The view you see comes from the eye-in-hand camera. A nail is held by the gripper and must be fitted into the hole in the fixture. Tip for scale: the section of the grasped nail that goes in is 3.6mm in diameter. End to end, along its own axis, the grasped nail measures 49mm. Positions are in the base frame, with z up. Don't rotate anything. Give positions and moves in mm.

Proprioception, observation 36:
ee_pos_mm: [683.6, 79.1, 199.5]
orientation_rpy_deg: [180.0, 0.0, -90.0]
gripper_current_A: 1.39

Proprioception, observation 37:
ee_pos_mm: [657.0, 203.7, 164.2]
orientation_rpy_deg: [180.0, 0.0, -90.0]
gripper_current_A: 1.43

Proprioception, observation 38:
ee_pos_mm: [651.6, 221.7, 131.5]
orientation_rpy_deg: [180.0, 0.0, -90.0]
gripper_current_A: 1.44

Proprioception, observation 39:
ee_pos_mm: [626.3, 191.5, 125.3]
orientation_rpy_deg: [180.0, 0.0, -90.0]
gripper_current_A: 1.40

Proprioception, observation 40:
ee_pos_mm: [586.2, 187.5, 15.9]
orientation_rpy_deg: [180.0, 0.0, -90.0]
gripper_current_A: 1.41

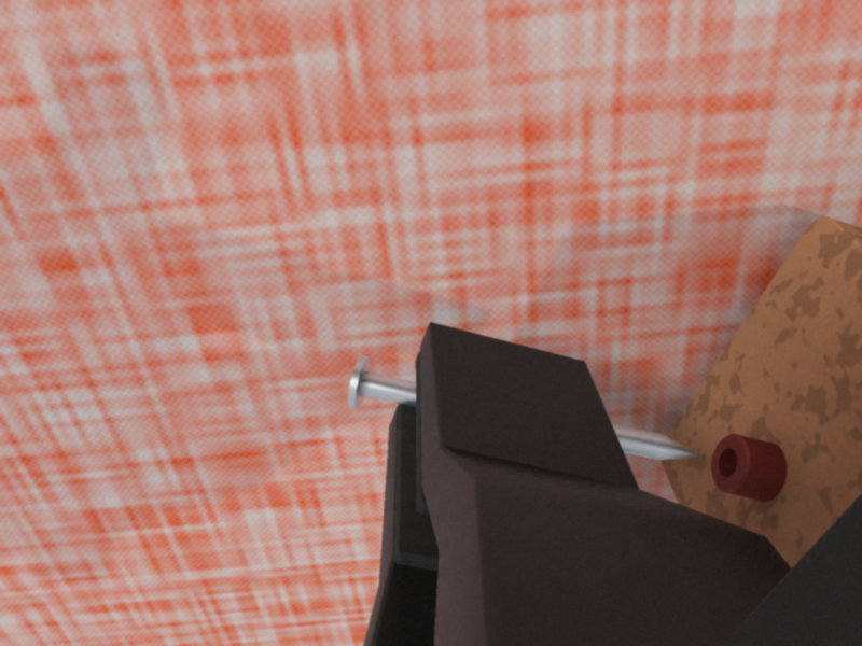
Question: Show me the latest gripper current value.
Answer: 1.41 A
